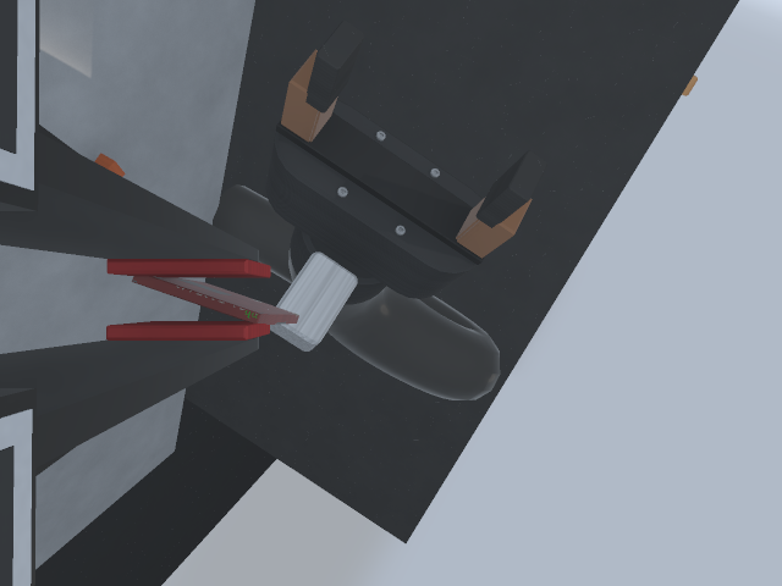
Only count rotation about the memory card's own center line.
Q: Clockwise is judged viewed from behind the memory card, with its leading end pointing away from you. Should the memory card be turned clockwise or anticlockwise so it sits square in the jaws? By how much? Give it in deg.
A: Anticlockwise, 18.6°
